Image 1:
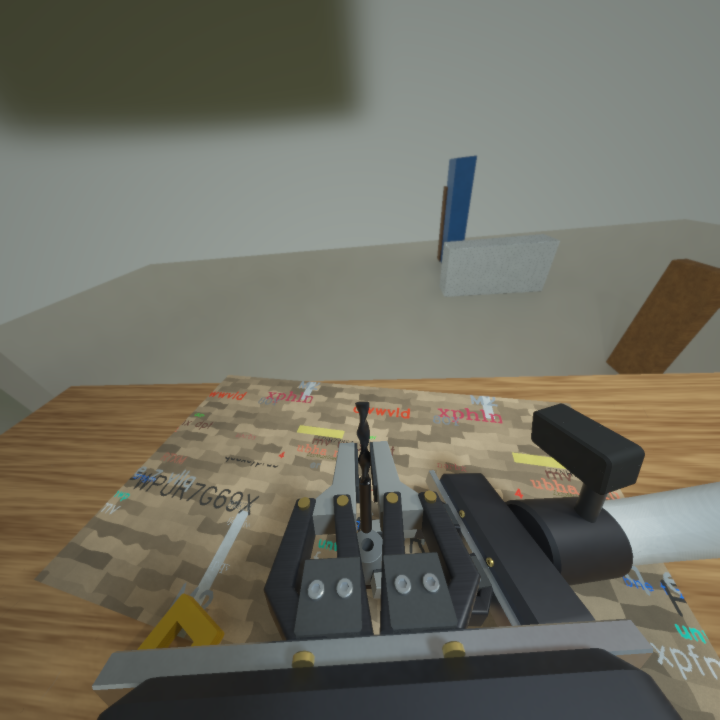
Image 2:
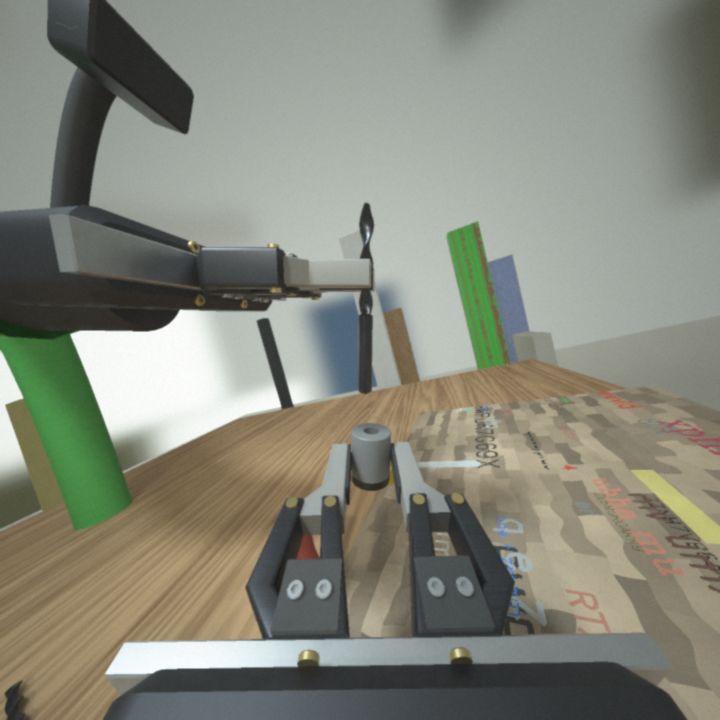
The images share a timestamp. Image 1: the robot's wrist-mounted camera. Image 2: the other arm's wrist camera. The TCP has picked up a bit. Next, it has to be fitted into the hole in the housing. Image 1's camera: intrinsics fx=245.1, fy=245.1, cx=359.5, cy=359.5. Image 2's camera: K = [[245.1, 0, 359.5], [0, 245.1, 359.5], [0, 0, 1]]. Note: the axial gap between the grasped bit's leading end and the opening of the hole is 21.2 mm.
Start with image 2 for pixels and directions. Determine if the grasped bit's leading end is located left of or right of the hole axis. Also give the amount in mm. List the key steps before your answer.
Leading end at (365, 392), hole at (371, 430)
Gap along the axis ≈ 21.2 mm
Pushed straight in, it lands at (364, 430)
Its miss has a component of 6.9 px left
Scale that way ≈ 1.86 px/mm
Offset = 6.9 / 1.86 = 3.7 mm
Answer: left, 3.7 mm
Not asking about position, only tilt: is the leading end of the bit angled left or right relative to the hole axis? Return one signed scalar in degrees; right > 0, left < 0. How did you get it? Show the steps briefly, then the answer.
Leading end at (365, 392)
50 mm back along its center line: (366, 293)
If it were straight, that would be at (366, 294)
The difference has a component of 0.3 px left
At about 2.04 px/mm, that's 0.3 / 2.04 = 0.1 mm
Its back end leans asin(0.1 / 50) = 0° that way
Answer: 0
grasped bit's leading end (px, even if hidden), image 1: (366, 528)
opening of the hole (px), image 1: (367, 544)
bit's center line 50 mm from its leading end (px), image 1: (364, 465)
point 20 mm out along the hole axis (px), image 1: (366, 523)
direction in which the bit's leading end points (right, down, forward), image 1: [0.03, 0.93, 0.36]
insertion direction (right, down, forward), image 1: [0.06, 0.93, 0.36]
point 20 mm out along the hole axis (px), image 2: (372, 394)
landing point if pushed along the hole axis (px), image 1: (367, 550)
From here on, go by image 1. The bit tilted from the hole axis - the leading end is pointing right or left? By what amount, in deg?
left, 1 degree
